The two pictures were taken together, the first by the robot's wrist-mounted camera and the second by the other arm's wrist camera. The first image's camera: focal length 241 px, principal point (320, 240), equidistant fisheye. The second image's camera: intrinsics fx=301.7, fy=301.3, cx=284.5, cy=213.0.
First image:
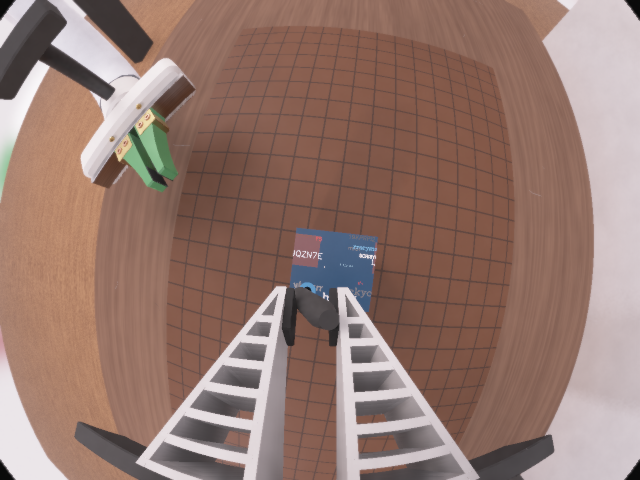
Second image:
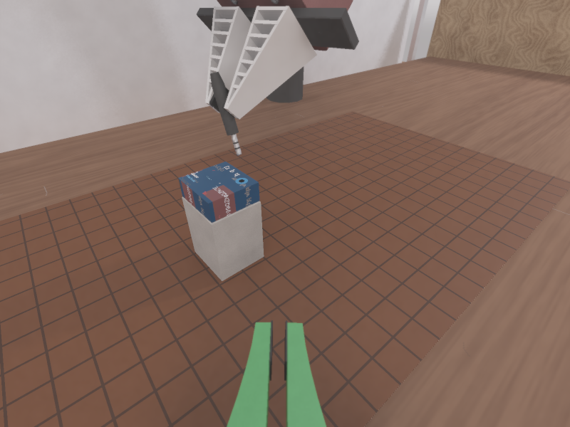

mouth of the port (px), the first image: (307, 290)
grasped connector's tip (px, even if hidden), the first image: (294, 292)
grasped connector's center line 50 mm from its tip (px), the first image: (329, 319)
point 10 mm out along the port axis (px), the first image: (305, 293)
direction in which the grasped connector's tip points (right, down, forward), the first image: [-0.26, 0.08, 0.96]
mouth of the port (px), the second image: (241, 180)
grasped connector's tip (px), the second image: (239, 154)
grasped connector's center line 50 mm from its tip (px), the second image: (214, 73)
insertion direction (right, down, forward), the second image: [0.00, 0.80, 0.59]
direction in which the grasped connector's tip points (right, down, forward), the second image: [0.23, 0.88, 0.42]
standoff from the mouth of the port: 22.3 mm
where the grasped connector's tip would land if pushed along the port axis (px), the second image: (242, 183)
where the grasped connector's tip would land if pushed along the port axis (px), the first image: (300, 285)
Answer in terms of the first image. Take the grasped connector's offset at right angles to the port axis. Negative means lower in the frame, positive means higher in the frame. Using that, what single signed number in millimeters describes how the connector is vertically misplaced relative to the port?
+2.5 mm
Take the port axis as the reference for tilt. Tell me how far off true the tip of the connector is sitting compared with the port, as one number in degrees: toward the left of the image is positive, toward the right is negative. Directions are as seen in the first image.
17.4°
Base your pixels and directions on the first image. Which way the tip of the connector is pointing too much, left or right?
It points too much to the left.
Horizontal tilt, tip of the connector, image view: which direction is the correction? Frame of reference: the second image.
Left
